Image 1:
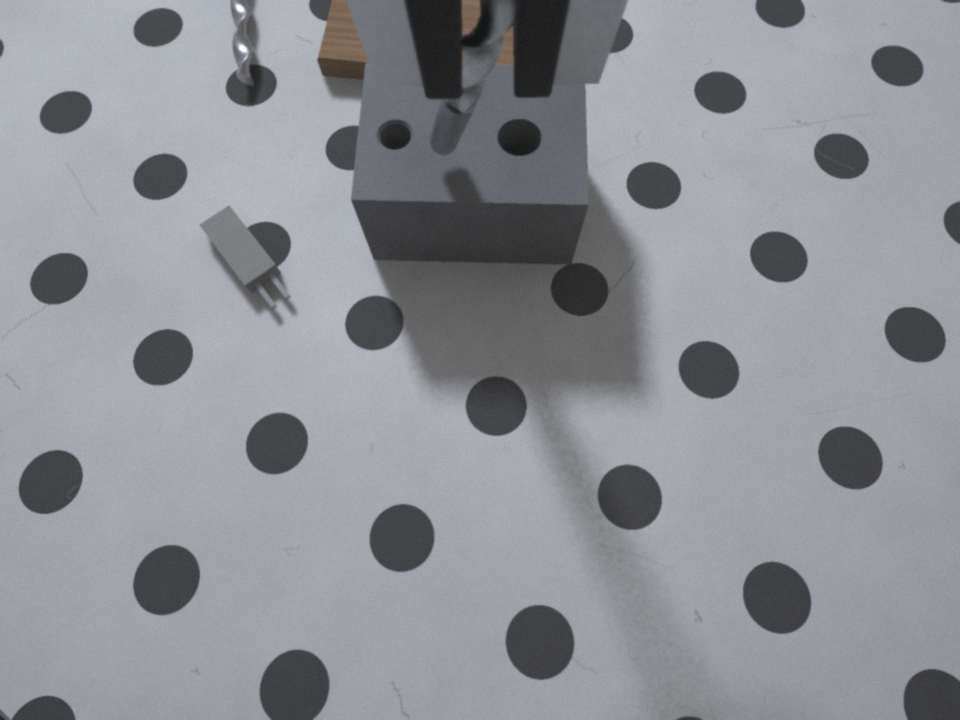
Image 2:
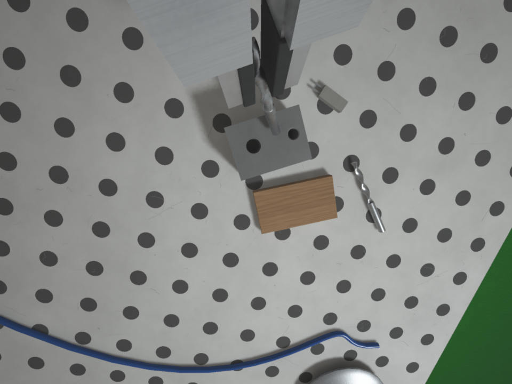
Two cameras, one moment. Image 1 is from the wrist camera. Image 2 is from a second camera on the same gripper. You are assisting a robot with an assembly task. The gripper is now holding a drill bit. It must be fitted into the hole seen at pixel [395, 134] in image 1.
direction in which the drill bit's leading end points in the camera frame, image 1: [-0.15, -0.10, 0.98]
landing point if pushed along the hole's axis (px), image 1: (444, 153)
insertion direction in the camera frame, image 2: [-0.06, -0.20, 0.98]
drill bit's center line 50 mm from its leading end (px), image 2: (264, 95)
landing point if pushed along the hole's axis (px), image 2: (275, 131)
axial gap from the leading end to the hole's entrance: 4.9 mm
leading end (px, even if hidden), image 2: (276, 131)
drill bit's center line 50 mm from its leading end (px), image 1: (468, 74)
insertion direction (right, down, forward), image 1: [0.01, 0.30, 0.95]
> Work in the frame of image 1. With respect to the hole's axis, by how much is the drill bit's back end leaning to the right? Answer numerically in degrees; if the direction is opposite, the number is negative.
+5.5
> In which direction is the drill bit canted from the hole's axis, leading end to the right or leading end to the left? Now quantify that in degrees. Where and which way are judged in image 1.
left, 5.5°
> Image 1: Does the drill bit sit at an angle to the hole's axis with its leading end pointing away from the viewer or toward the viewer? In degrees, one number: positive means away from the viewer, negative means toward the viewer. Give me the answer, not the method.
+24.7
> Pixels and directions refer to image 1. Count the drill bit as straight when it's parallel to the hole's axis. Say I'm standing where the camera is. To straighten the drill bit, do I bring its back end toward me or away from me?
Away
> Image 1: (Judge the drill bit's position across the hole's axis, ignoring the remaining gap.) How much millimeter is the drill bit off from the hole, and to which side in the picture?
12.5 mm to the right
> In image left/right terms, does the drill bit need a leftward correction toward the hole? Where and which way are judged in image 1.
Yes
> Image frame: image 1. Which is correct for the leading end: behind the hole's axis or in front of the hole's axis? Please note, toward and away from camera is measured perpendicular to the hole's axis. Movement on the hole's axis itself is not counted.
in front
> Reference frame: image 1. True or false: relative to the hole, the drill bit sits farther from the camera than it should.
False
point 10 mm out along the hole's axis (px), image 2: (296, 132)
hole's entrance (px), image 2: (293, 133)
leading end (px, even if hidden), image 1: (443, 141)
